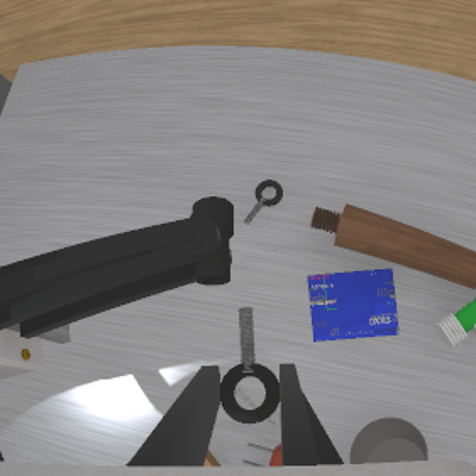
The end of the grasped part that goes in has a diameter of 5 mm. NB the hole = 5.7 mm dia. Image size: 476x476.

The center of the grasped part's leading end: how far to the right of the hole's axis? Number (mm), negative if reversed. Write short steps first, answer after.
Tip at (245, 308), hole at (212, 280)
Gap along the axis ≈ 9.9 mm
Pushed straight in, it lands at (245, 279)
Its miss has a component of 32.2 px to the right
Scale that way ≈ 3.01 px/mm
Offset = 32.2 / 3.01 = 10.7 mm
So: 10.7

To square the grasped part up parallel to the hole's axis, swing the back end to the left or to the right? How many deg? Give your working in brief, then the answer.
Tip at (245, 308)
30 mm back along its center line: (250, 399)
If it were straight, that would be at (247, 399)
The difference has a component of 2.3 px to the right
At about 3.11 px/mm, that's 2.3 / 3.11 = 0.7 mm
Its back end leans asin(0.7 / 30) = 1° that way, so its tip points to the left
So: 1° left

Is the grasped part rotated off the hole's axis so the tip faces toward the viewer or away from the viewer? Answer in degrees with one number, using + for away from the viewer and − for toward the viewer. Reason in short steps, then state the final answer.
If it were straight, the grasped part would be seen about 76° from end-on
It's seen about 78° from end-on
Its back end leans 78 - 76 = 2° away from the viewer, so its tip points toward the viewer
So: -2

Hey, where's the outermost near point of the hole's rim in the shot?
(212, 278)

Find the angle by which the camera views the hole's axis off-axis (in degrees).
73

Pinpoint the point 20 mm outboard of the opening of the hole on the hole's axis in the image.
(213, 339)
